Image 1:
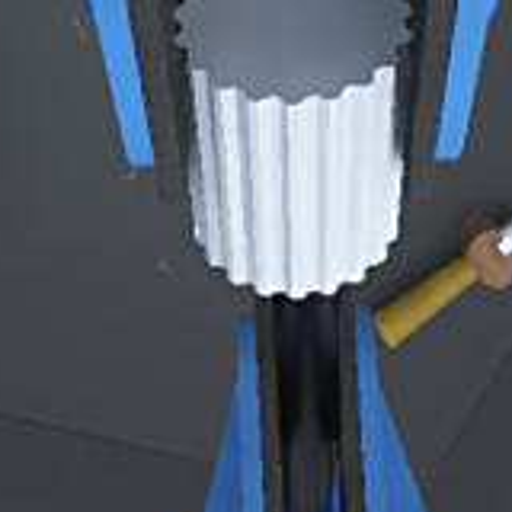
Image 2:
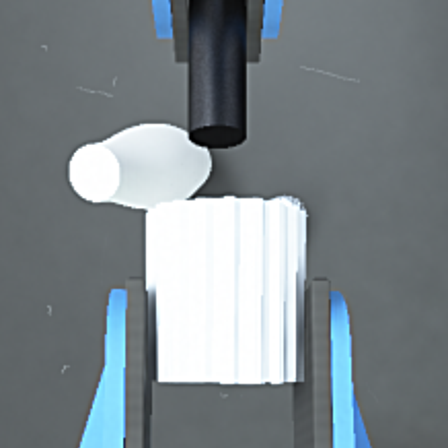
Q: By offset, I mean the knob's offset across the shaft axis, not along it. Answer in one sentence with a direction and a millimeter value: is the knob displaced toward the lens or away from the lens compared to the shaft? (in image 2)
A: It is displaced 2 mm toward the lens.
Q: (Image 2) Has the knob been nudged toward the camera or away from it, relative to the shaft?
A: Toward it
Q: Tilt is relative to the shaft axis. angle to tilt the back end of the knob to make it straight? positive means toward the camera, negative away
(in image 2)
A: +7°
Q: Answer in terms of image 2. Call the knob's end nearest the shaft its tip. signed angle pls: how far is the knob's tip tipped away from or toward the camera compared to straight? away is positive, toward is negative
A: -7°
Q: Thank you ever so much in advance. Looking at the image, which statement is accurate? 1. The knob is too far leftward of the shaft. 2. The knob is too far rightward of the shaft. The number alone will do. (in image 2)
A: 2
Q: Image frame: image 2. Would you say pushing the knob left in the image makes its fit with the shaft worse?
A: No
